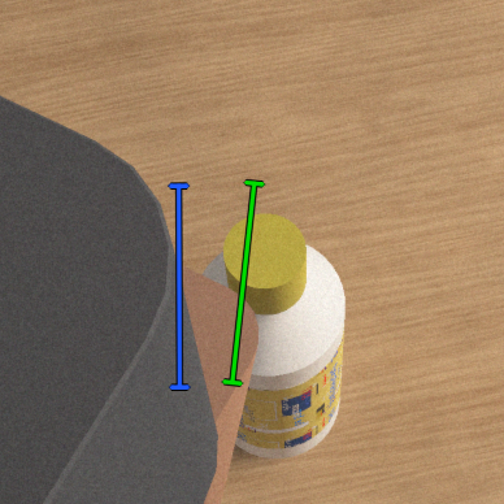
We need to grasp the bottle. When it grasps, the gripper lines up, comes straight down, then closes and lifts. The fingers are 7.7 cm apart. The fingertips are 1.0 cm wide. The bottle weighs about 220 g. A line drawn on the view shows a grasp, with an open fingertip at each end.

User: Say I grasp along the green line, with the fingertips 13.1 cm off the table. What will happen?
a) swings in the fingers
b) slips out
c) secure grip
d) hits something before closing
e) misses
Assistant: c
